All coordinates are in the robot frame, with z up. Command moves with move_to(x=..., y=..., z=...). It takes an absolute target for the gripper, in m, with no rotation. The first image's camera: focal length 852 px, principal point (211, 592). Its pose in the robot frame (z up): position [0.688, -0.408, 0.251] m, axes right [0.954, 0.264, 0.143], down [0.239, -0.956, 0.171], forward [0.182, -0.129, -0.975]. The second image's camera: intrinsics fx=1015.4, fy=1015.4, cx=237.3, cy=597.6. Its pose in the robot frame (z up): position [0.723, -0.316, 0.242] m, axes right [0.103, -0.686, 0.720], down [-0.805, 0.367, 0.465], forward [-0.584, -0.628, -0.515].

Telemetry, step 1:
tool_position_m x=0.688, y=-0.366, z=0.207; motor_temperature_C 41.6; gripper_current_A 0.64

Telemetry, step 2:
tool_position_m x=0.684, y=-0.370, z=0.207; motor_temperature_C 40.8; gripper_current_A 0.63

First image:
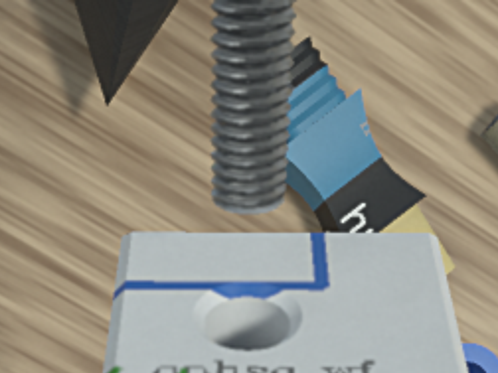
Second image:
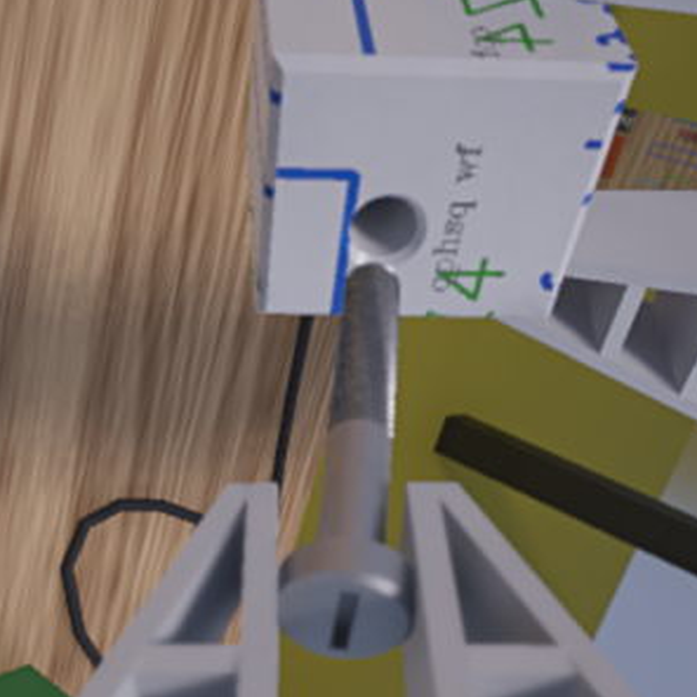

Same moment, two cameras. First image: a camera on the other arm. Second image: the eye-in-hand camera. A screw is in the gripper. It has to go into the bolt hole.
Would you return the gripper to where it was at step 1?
move_to(x=0.688, y=-0.366, z=0.207)
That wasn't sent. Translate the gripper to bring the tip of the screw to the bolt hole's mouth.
move_to(x=0.687, y=-0.376, z=0.203)
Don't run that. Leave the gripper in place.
move_to(x=0.684, y=-0.370, z=0.207)
